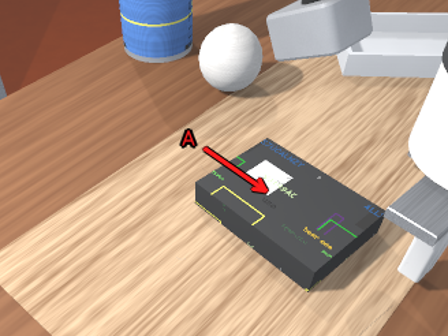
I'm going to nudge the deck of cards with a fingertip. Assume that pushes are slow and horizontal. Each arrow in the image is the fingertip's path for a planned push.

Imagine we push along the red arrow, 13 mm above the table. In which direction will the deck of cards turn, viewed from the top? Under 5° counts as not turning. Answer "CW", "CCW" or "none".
none

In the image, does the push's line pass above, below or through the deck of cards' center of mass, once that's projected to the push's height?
Through it

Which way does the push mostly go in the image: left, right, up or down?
right
